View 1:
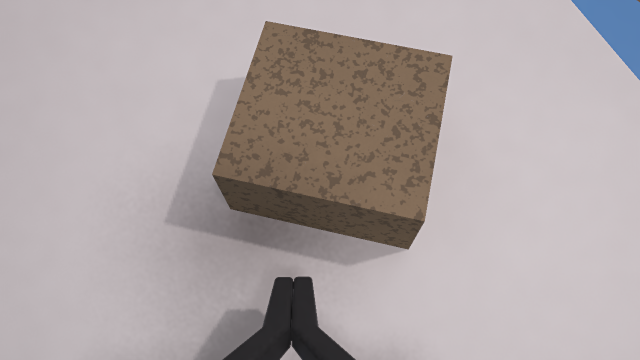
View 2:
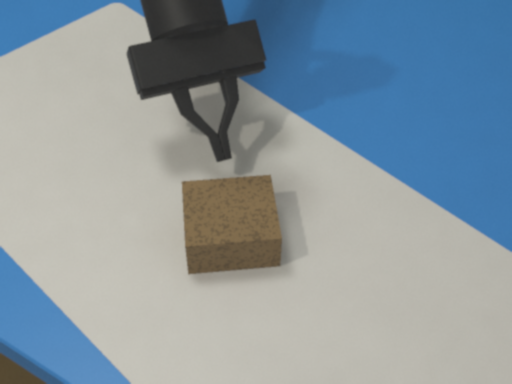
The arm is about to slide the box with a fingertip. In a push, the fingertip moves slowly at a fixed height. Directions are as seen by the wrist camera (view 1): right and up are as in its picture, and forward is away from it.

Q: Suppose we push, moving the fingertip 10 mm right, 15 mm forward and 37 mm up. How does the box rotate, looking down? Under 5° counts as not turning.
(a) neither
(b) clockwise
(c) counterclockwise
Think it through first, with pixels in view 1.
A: The push goes from (293, 288) to (324, 173).
In view 1, it goes mostly up.
The center of mass is at (337, 135). Projected to the push's height, it's at (337, 124).
The push's line passes through the center of mass.
Pushing up, through the center of mass, slides it with almost no turn.
Answer: a
